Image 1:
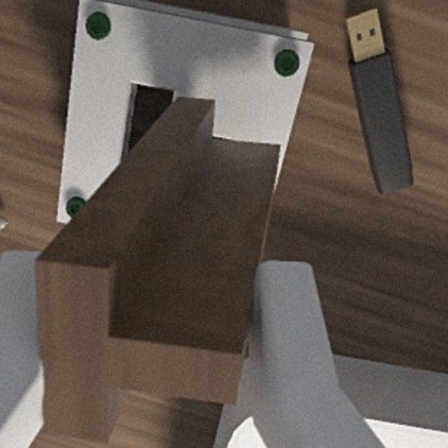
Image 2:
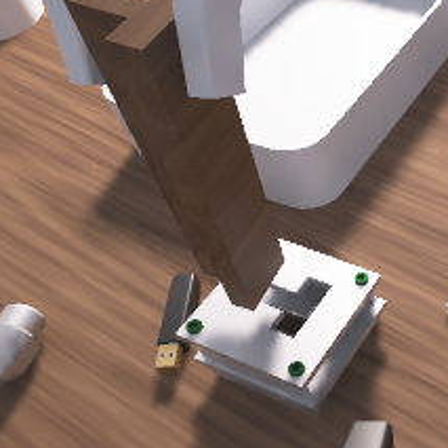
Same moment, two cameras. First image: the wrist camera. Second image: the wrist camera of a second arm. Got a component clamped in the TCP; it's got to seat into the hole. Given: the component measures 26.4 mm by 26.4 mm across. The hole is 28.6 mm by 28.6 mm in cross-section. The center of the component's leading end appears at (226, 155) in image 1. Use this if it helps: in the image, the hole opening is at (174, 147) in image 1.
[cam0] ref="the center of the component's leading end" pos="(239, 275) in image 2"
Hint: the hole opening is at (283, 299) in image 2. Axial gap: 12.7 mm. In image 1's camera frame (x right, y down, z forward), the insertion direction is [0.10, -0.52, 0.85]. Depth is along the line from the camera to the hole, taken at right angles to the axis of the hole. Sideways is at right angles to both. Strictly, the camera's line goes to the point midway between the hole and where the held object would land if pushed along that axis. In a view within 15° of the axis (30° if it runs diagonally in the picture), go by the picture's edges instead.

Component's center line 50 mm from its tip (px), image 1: (197, 222)
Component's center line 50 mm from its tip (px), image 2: (197, 178)
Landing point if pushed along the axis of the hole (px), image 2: (250, 296)
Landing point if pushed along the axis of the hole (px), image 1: (226, 141)
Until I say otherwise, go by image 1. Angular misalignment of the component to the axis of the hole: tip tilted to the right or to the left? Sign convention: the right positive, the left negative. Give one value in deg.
6
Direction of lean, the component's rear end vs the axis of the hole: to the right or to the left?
Left
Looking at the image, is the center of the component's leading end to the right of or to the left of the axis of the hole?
Right
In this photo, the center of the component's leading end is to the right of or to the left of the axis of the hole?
Right
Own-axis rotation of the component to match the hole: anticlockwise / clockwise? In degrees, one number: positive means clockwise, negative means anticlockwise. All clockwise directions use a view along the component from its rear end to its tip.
8
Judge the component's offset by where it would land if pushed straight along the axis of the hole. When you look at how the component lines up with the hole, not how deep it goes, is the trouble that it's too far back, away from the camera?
No
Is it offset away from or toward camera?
Toward
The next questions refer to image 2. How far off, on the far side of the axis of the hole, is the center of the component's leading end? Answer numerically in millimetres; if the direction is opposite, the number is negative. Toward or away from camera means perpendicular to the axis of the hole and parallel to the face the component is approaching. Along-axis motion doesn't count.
8.5
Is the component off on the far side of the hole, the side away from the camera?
Yes
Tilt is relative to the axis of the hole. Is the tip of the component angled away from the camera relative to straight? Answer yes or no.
yes
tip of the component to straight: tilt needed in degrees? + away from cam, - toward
-5°
